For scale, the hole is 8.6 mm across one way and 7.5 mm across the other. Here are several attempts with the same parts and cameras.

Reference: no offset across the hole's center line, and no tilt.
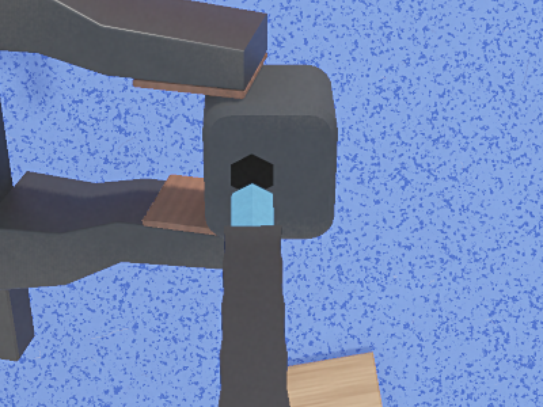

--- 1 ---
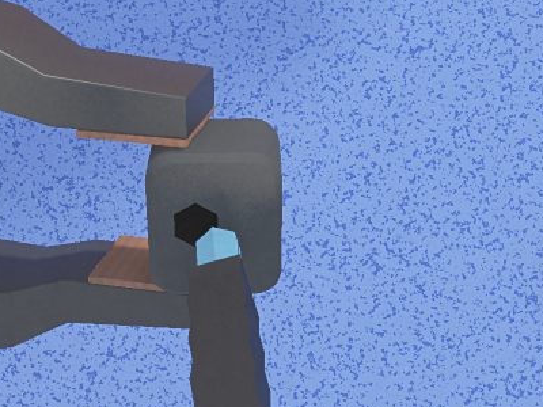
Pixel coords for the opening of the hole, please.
(196, 225)

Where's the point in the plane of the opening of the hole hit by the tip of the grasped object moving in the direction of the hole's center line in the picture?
(218, 238)

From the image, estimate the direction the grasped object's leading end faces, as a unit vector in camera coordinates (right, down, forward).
[-0.10, -0.44, 0.89]

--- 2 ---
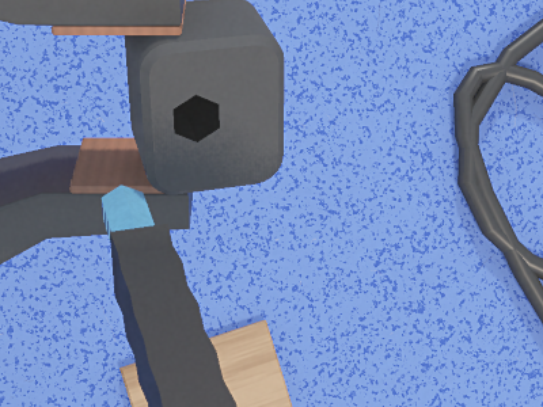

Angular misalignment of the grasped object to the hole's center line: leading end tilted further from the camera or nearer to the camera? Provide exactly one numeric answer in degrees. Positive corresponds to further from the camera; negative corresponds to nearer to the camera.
-1.5

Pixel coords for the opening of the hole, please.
(196, 118)

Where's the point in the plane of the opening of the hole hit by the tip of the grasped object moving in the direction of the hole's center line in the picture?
(122, 203)

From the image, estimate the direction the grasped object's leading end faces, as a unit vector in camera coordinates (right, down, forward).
[-0.30, -0.54, 0.79]
